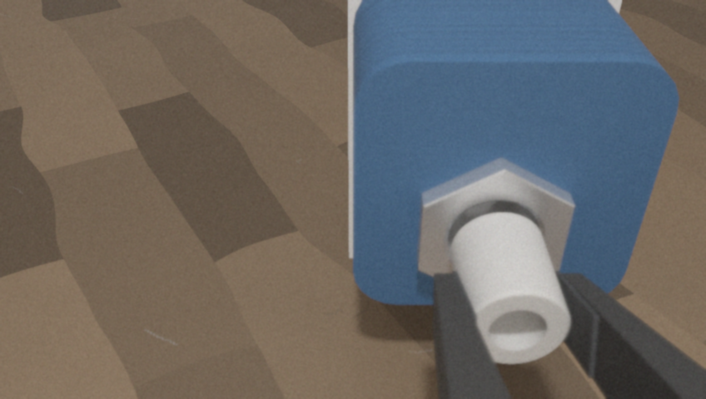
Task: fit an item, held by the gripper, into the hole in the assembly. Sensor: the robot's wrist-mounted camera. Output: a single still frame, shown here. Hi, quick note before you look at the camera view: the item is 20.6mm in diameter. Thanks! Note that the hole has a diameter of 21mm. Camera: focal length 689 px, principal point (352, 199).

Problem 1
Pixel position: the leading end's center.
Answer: (496, 249)
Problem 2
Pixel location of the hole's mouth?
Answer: (494, 240)
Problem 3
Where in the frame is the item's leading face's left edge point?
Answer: (451, 259)
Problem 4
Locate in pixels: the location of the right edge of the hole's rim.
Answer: (540, 229)
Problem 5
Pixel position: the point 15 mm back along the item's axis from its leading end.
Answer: (508, 296)
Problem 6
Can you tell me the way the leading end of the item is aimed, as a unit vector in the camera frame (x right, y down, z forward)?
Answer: [0.00, -0.59, 0.81]
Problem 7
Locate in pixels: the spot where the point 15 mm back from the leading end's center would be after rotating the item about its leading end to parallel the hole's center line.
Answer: (508, 296)
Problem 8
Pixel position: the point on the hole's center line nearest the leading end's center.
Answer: (496, 249)
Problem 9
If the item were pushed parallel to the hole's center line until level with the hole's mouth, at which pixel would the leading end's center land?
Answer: (494, 239)
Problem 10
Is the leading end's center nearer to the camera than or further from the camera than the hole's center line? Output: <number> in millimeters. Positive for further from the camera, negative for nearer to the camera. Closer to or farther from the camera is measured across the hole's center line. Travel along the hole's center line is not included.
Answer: -0.1
